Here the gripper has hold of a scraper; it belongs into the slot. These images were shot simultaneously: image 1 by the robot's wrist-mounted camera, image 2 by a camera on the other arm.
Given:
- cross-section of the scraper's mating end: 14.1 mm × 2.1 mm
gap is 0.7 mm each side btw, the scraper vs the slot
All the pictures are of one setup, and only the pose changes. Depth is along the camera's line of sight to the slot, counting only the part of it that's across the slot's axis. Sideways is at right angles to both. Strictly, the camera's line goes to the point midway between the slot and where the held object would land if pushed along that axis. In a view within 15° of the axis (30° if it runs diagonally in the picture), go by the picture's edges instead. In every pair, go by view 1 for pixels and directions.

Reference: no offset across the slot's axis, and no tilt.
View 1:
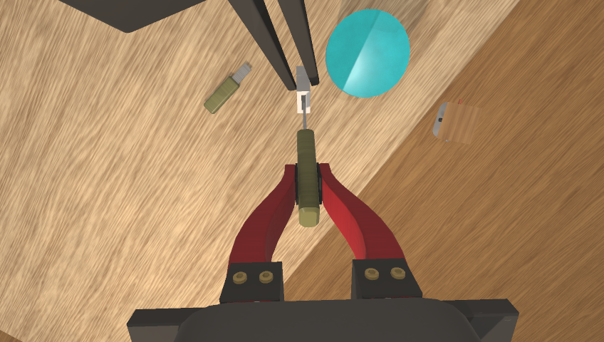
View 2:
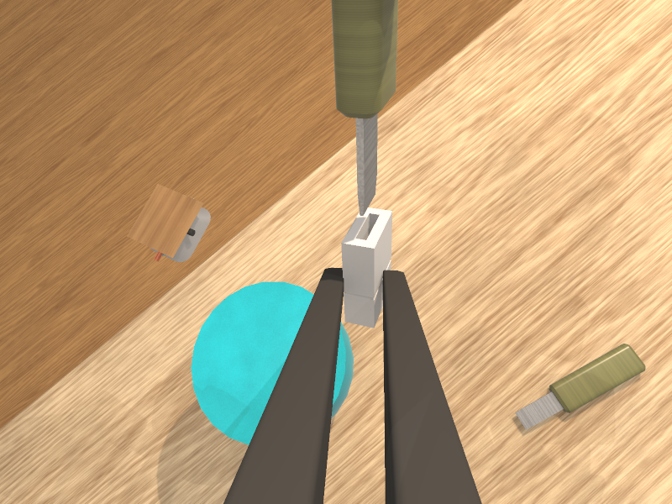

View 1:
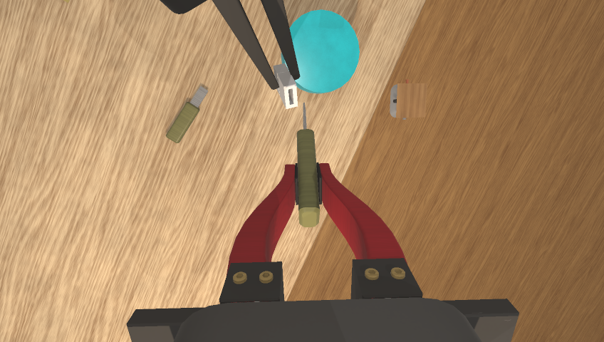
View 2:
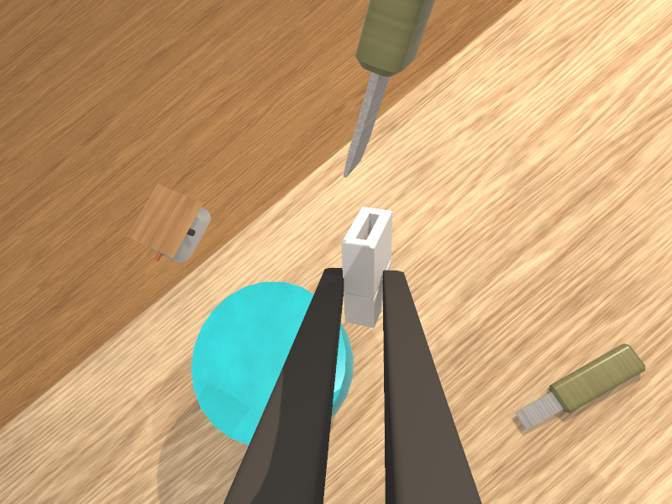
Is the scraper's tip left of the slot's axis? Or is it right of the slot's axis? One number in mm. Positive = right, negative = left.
4.6

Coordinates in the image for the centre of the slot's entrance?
(291, 96)

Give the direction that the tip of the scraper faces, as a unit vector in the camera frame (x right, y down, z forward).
[-0.02, -0.79, 0.61]

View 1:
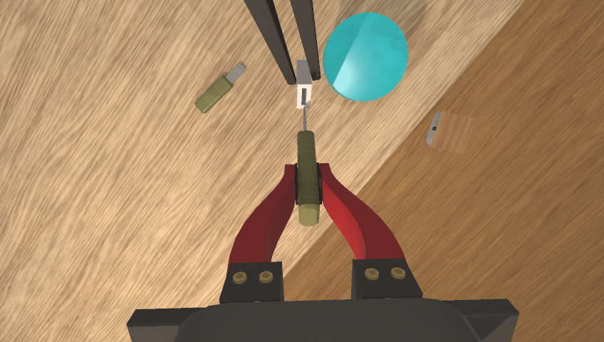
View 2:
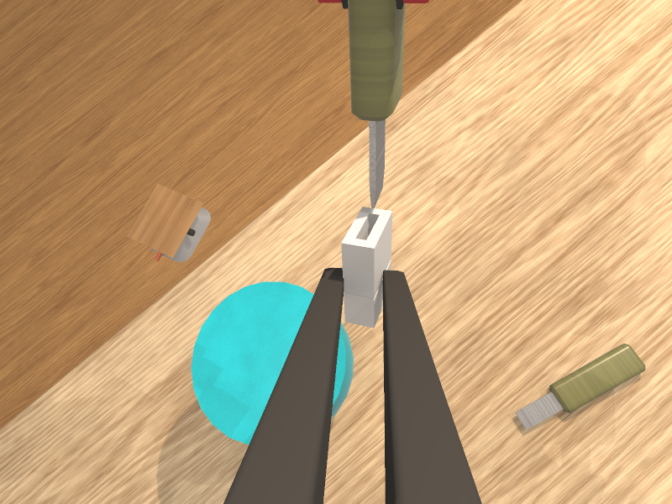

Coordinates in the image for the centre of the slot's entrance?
(304, 96)

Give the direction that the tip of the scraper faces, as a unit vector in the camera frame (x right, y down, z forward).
[-0.02, -0.75, 0.66]

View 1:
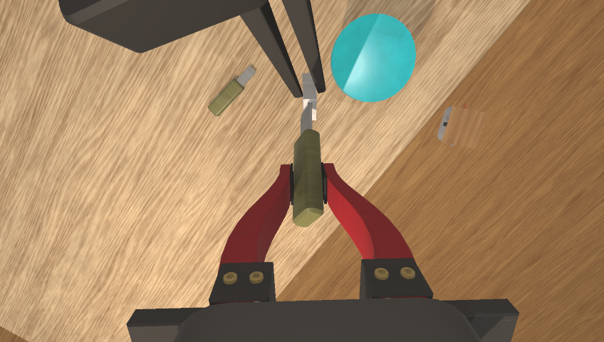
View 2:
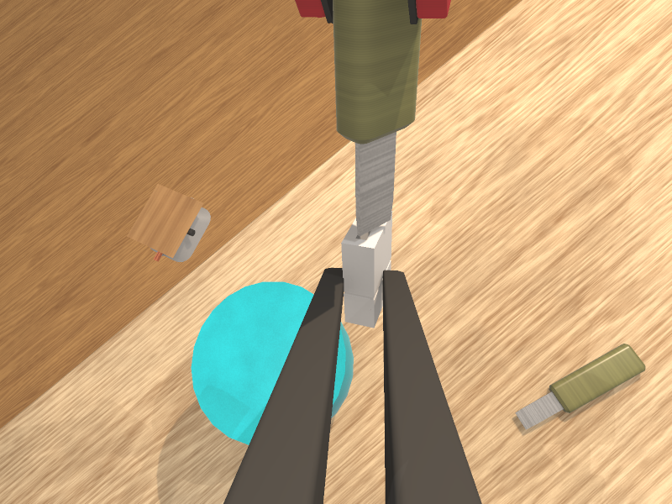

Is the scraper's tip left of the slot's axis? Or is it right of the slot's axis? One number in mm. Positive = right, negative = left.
-3.1

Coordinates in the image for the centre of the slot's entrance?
(309, 110)

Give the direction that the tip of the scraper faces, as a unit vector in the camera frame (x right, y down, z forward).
[0.00, -0.80, 0.60]
